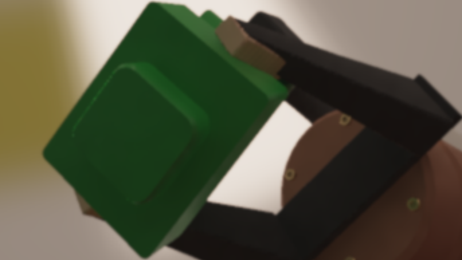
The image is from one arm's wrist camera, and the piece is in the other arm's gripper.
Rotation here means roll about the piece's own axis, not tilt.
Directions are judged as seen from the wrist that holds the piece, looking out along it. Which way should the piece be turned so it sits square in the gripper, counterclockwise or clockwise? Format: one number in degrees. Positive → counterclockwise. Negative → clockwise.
6
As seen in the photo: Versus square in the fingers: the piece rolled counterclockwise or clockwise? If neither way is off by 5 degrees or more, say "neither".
counterclockwise
